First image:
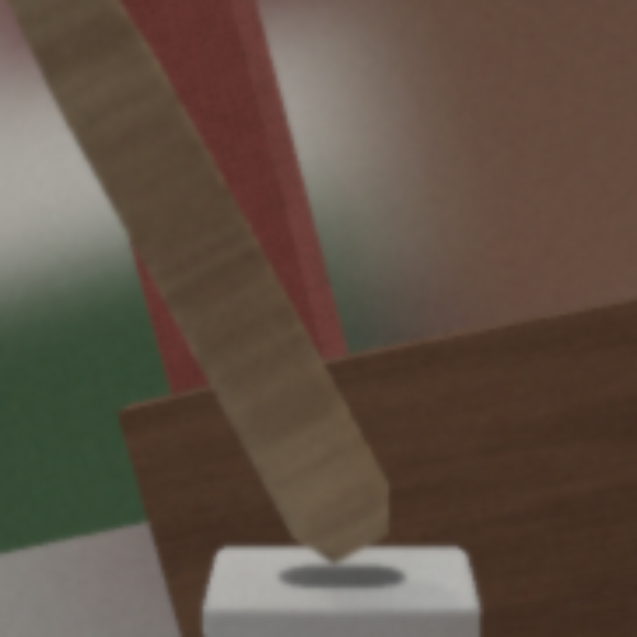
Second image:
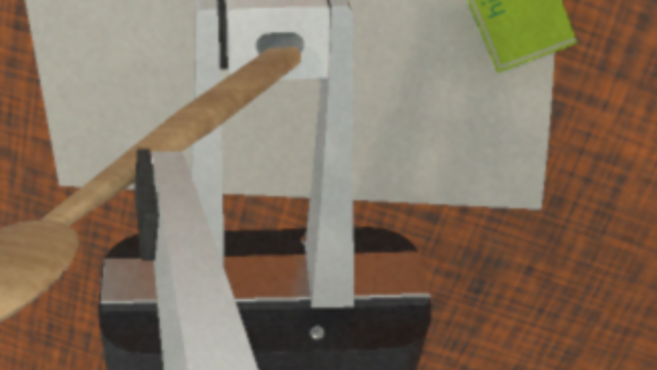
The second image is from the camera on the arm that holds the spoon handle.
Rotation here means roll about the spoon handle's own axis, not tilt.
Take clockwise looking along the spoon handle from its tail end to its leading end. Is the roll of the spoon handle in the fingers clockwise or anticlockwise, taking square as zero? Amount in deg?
Anticlockwise, 17.5 degrees
